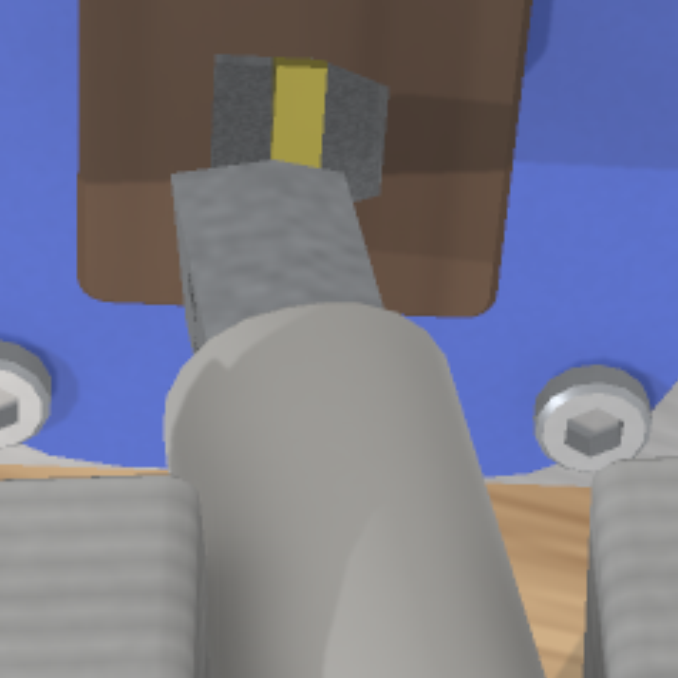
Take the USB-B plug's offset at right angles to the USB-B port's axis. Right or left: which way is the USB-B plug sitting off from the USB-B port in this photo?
left

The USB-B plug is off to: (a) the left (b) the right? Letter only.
a

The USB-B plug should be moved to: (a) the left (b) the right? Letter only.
b

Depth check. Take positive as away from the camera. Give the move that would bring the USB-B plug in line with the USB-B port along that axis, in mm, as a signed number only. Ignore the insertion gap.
-1.0

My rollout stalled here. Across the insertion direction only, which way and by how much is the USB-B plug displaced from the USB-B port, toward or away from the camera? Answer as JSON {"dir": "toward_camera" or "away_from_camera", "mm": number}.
{"dir": "away_from_camera", "mm": 1.0}

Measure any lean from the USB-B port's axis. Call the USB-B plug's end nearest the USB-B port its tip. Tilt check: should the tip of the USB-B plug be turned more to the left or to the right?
right

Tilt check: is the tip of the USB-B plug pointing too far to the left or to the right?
left

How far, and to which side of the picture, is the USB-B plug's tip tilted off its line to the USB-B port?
9° to the left

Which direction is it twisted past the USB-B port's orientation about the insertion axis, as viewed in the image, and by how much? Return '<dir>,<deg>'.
counterclockwise,6

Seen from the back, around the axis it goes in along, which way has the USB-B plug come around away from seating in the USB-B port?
Counterclockwise

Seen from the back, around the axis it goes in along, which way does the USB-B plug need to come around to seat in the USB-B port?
Clockwise
